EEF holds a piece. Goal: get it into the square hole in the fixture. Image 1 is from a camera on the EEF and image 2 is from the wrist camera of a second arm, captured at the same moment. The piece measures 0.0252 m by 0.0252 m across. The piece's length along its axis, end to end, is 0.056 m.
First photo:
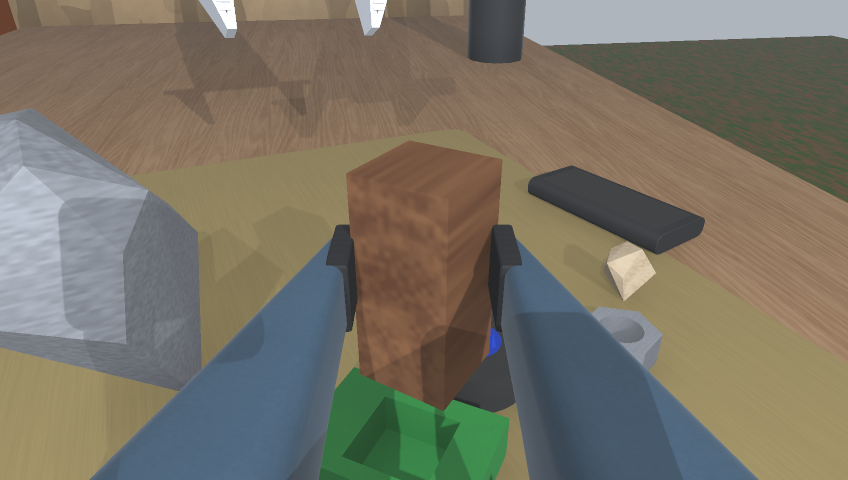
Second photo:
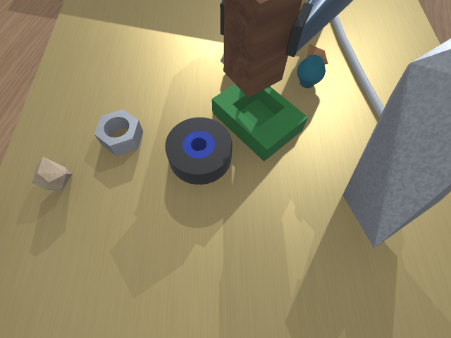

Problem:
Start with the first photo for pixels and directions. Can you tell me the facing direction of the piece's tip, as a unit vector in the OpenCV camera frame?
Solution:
[0.00, 0.88, 0.48]

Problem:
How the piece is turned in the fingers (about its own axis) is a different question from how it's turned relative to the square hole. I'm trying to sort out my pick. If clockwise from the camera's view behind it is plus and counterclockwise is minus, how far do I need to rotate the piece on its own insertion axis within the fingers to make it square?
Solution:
-31°

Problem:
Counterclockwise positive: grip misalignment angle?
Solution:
-31°

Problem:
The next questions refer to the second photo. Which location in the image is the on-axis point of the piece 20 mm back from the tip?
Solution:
(256, 48)

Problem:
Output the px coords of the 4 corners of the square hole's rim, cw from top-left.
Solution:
(232, 104), (259, 85), (285, 107), (258, 127)

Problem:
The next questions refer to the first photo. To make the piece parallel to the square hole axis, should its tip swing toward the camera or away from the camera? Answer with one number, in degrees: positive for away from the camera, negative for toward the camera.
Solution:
0

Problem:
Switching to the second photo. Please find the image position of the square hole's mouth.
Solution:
(258, 105)

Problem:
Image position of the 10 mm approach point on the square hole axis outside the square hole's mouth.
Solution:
(260, 95)

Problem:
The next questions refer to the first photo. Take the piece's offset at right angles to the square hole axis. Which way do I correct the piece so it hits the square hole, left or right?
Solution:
left

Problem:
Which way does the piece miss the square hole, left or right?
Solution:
right

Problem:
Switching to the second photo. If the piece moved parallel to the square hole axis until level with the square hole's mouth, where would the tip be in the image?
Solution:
(248, 104)

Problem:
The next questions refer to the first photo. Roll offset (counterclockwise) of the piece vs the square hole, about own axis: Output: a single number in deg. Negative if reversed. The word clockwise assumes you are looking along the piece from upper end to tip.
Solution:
-6

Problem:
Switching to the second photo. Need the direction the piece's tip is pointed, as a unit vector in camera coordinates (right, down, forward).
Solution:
[-0.01, 0.46, 0.89]

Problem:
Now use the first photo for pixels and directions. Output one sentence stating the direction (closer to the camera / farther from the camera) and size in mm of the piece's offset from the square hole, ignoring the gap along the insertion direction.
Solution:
The piece is 1.6 mm farther from the camera.

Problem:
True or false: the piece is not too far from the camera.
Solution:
False

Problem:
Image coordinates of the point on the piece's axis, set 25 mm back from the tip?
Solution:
(426, 285)

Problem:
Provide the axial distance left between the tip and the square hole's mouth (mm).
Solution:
26.6

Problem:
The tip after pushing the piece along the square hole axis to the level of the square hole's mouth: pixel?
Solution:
(425, 434)

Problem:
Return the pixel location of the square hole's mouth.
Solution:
(403, 438)

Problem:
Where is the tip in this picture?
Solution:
(426, 363)

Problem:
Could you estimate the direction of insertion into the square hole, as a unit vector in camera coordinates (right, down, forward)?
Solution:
[0.00, 0.88, 0.48]

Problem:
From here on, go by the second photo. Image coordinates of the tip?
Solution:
(252, 75)

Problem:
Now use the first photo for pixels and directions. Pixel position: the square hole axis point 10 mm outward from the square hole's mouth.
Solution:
(402, 413)

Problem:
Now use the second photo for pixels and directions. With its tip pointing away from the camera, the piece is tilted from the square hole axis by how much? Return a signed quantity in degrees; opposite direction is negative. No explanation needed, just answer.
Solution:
0

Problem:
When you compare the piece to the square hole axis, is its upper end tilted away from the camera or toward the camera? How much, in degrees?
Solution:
0°
